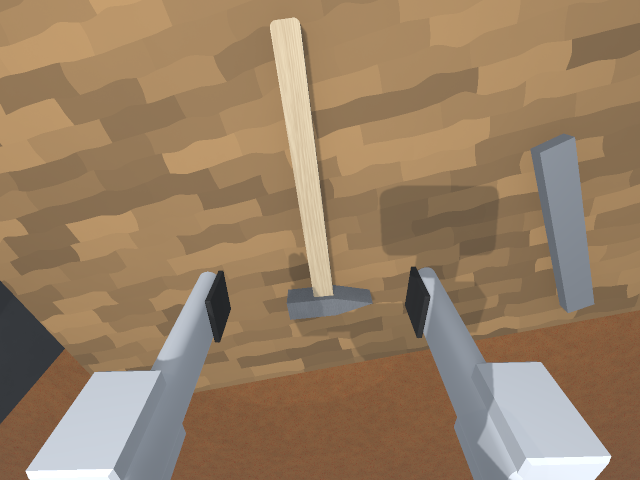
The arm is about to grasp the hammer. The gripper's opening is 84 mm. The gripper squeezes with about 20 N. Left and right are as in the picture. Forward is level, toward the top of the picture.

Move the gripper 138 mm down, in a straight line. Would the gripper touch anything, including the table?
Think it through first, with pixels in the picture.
Path of the gripper's tip: (317, 288) to (315, 185)
Height above the table: 126 mm to -12 mm
After 127 mm, a finger hits the table at (368, 176).
Answer: Yes.
